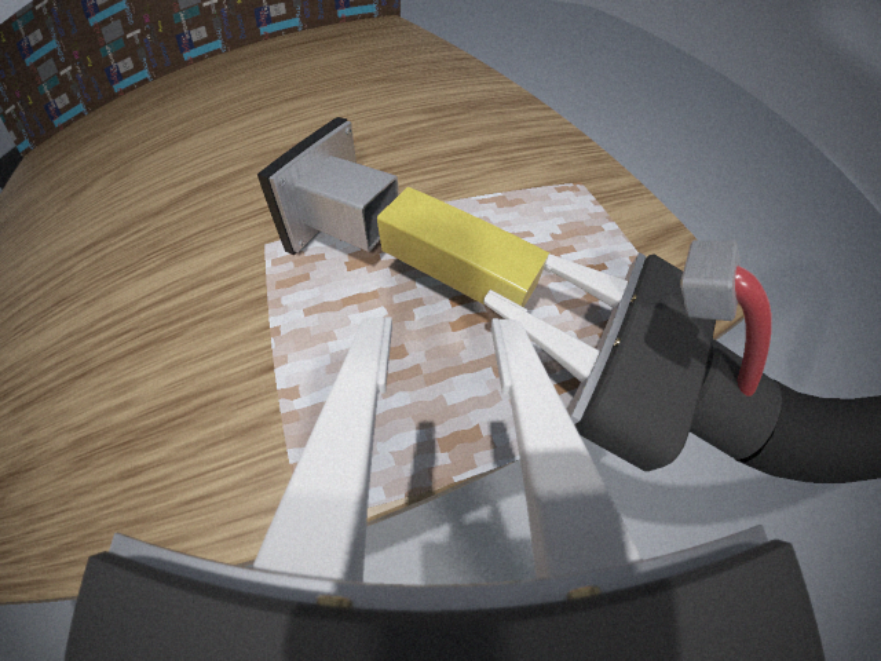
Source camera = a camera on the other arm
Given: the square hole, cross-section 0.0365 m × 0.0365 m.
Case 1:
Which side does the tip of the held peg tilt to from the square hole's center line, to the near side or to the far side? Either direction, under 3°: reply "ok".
ok

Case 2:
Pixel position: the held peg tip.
(395, 219)

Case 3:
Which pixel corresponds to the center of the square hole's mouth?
(382, 214)

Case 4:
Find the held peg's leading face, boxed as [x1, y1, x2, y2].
[376, 185, 411, 252]

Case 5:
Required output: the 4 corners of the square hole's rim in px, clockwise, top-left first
(364, 209), (395, 179), (398, 218), (370, 248)

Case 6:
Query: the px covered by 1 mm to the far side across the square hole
0.7

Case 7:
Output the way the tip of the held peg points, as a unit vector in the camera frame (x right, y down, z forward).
[-0.84, -0.48, 0.23]

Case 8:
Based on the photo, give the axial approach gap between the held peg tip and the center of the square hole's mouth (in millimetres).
10.7 mm

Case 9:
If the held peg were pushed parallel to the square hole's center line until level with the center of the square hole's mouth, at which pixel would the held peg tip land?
(382, 214)
